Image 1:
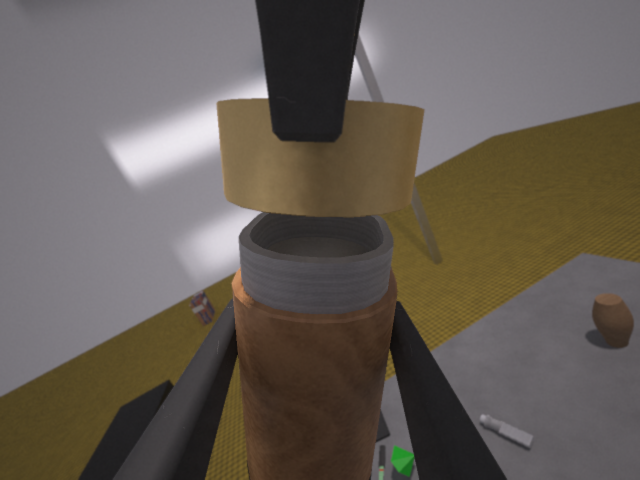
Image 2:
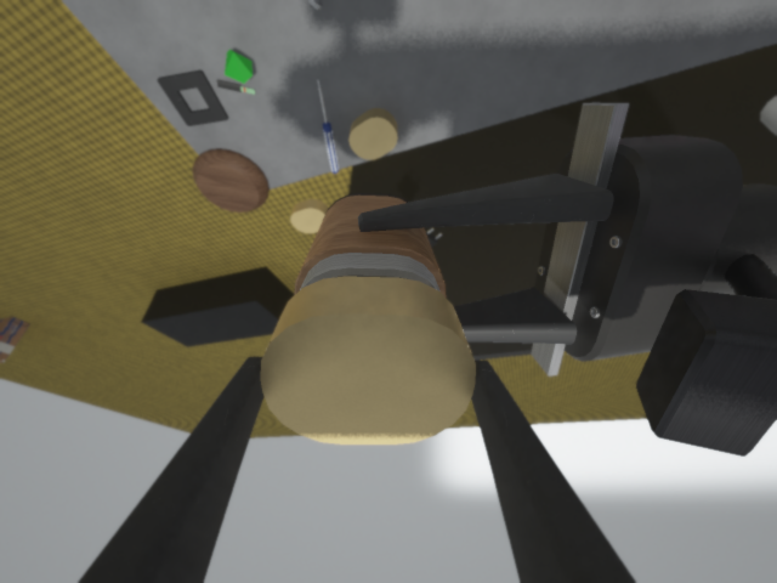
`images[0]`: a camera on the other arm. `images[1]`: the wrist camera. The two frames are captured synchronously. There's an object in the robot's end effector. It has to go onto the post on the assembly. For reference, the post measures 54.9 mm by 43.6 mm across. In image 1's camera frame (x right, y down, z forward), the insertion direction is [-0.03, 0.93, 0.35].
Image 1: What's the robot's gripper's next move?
It's lined up and straight, so push it straight on.
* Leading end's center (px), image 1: (320, 189)
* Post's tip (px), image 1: (318, 225)
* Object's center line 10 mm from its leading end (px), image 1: (321, 154)
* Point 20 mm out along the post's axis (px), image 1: (321, 159)
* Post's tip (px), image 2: (370, 322)
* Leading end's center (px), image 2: (370, 341)
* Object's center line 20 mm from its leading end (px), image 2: (369, 384)
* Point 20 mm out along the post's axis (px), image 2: (369, 358)
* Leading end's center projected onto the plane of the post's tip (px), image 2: (370, 322)
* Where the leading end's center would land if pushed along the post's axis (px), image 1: (319, 225)
